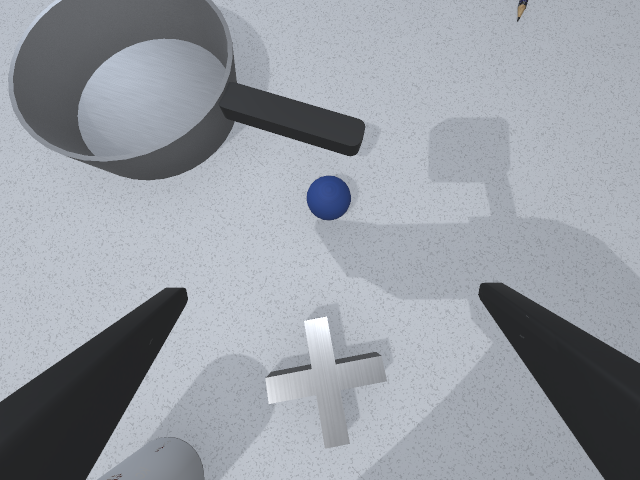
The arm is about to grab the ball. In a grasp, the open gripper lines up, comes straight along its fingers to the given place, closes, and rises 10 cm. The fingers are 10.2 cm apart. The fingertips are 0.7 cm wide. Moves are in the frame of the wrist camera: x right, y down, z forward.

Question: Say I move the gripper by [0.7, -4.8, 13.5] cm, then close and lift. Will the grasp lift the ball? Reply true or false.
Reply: true

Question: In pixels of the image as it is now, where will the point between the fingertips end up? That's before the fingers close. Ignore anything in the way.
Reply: [333, 201]

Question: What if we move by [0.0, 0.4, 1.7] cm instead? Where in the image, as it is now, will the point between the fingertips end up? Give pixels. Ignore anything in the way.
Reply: [330, 294]

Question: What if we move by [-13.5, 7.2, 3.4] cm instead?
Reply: [34, 436]
